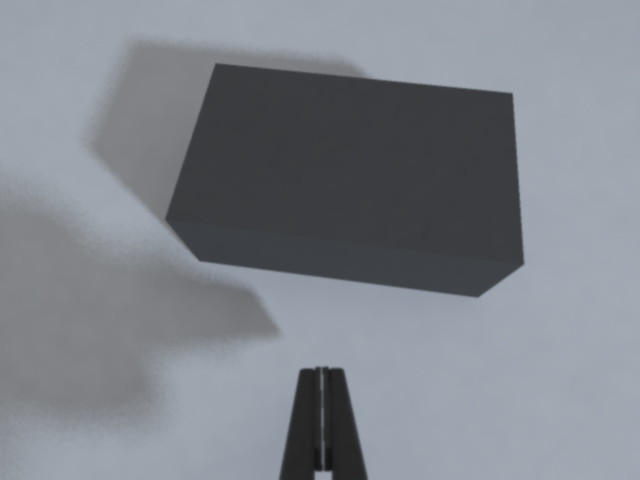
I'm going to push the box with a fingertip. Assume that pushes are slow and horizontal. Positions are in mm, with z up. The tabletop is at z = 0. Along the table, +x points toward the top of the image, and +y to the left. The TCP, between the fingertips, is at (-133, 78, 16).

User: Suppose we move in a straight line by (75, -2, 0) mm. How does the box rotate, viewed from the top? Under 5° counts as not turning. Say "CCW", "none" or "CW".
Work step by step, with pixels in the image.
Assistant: The push goes from (321, 377) to (327, 150).
In the image, it goes mostly up.
The center of mass is at (347, 181).
The push's line passes left of the center of mass.
Pushing up, left of the center of mass, turns it clockwise.
Answer: CW
